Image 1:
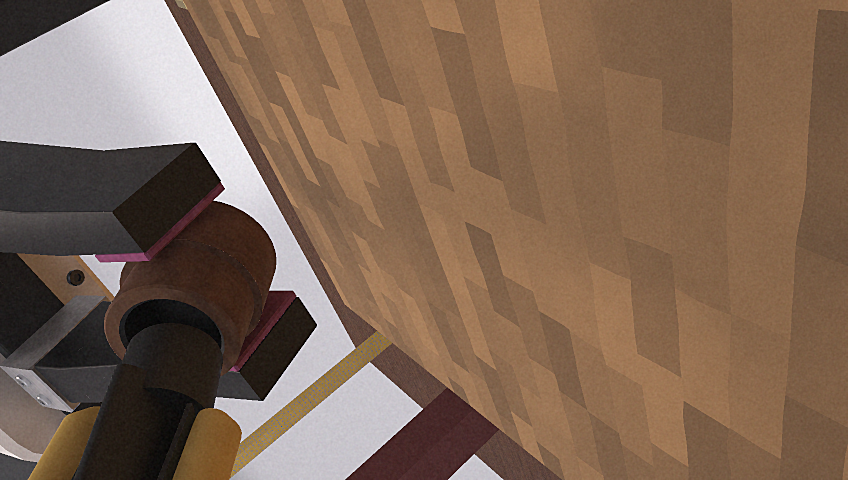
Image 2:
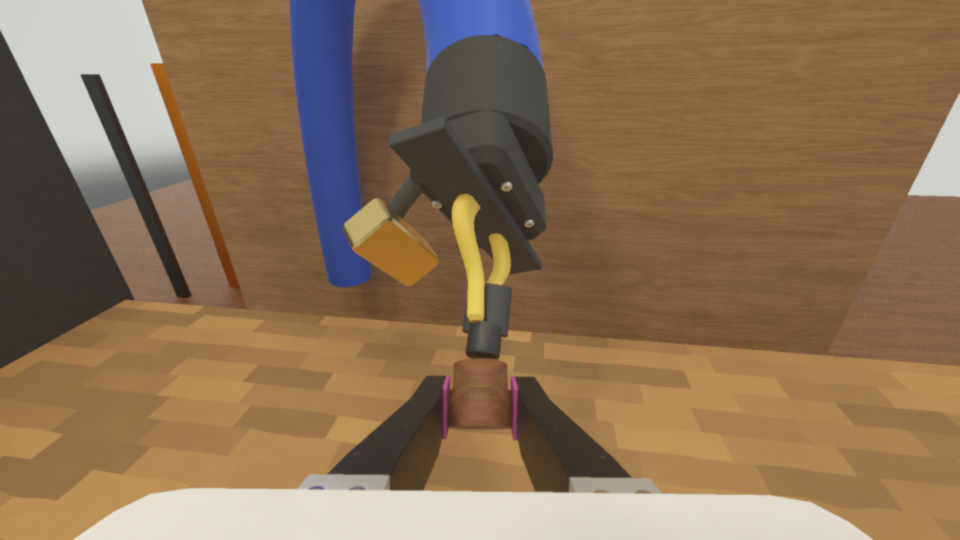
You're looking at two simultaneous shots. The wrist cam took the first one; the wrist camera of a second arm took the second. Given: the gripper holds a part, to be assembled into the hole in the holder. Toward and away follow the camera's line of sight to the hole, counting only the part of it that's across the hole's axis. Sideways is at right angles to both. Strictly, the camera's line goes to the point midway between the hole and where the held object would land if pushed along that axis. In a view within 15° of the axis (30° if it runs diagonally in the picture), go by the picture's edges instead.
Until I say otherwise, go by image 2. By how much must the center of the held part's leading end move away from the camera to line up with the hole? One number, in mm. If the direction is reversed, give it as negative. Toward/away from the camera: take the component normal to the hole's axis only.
-1.7

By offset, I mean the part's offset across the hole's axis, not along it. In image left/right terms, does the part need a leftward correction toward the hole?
Yes

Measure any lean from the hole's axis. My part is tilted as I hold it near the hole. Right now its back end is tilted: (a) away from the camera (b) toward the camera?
a

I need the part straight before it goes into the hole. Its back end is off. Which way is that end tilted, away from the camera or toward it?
Away from the camera.
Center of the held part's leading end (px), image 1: (176,353)
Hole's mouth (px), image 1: (172,339)
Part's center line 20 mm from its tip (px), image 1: (146,462)
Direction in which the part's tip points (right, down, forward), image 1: [-0.09, -0.61, 0.78]
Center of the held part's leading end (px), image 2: (482,356)
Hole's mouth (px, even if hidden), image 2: (480,363)
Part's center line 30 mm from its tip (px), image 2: (489,292)
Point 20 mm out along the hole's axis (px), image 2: (481,318)
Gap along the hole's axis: 3.5 mm
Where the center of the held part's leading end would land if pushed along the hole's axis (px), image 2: (482,364)
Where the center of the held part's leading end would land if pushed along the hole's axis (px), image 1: (183,339)

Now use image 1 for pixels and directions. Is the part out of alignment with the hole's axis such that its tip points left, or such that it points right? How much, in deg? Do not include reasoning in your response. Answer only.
Left, 6.5 degrees

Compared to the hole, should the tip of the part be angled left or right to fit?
Right.
